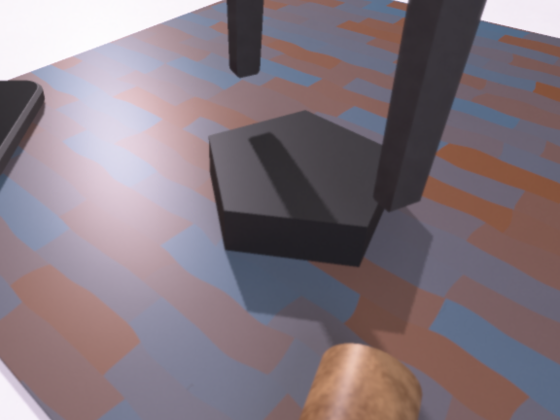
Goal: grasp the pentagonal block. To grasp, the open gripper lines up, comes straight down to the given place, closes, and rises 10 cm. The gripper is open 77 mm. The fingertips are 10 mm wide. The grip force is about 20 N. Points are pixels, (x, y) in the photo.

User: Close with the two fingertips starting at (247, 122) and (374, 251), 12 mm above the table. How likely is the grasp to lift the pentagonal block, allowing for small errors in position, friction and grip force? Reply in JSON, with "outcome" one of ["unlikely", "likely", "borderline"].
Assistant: {"outcome": "likely"}
